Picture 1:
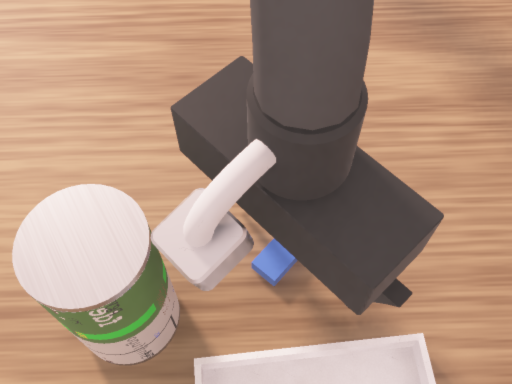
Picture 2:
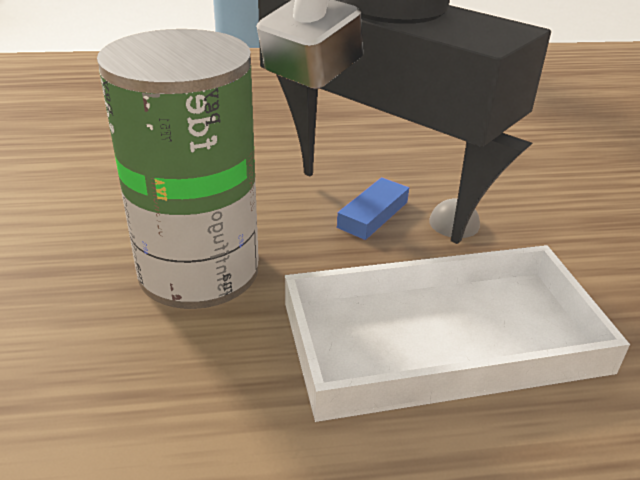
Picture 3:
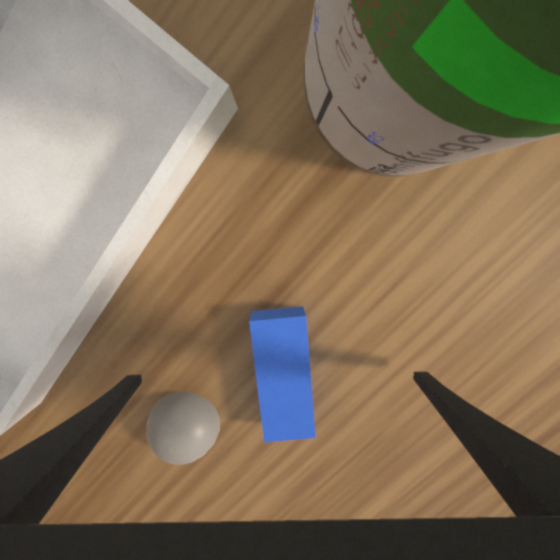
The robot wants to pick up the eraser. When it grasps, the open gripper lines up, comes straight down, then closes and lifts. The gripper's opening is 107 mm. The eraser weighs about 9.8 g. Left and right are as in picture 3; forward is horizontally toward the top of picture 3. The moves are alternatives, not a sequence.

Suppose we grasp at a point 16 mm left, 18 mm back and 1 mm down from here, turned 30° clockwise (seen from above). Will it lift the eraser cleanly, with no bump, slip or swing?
No

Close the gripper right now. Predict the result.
It's held firmly, and lifts cleanly.

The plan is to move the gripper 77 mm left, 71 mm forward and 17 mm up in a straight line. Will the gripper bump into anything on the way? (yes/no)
yes

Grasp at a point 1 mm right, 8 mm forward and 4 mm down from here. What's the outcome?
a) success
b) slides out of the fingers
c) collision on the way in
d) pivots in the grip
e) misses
c

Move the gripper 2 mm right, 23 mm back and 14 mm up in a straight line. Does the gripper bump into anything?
No.

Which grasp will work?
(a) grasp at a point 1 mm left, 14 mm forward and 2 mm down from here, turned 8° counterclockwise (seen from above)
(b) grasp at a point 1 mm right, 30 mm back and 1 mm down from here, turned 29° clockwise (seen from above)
(a)
